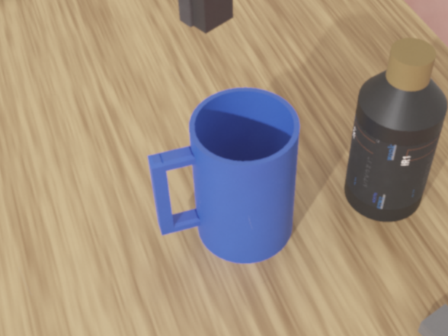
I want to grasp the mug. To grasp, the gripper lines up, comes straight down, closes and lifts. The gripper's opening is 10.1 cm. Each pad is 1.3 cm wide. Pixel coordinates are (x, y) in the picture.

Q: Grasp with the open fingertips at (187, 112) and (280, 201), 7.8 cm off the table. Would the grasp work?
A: Yes
